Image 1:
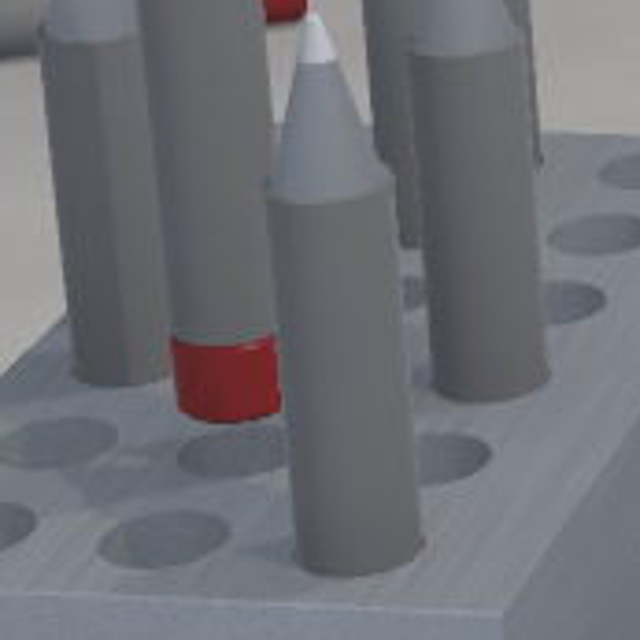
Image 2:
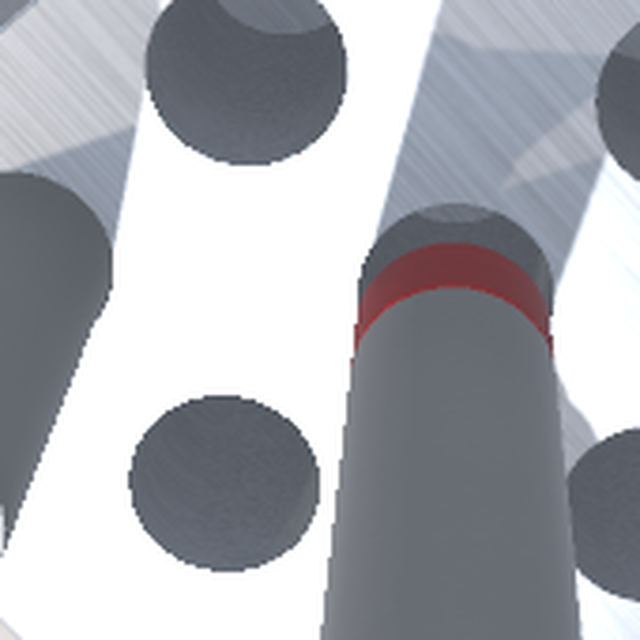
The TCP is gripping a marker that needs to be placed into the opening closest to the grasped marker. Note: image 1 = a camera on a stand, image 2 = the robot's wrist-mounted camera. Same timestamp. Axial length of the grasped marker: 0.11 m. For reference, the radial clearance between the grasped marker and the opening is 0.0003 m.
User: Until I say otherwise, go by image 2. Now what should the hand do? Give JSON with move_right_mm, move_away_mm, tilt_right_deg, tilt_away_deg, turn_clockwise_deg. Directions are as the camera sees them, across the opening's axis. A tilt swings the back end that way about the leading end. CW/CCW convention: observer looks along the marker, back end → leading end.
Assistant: {"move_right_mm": 0.2, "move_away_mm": -0.2, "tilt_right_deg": 0, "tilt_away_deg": 0, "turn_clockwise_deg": 0}
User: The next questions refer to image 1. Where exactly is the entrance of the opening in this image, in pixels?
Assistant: [240, 451]
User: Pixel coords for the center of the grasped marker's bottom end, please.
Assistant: [238, 402]
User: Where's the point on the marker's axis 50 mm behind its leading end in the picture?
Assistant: [201, 28]
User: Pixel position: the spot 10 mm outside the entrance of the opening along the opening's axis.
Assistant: [233, 378]
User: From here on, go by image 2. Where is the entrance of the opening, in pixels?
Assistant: [455, 297]
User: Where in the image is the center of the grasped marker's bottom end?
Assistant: [453, 331]
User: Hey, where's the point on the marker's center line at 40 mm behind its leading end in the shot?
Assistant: [451, 565]
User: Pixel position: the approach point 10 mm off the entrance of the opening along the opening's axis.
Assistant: [455, 343]
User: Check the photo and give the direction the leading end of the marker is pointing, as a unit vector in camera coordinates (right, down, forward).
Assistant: [0.01, -0.28, 0.96]
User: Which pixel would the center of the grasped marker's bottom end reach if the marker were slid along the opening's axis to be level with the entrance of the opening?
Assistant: [453, 300]
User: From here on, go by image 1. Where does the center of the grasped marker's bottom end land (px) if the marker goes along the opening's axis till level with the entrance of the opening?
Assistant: [243, 451]
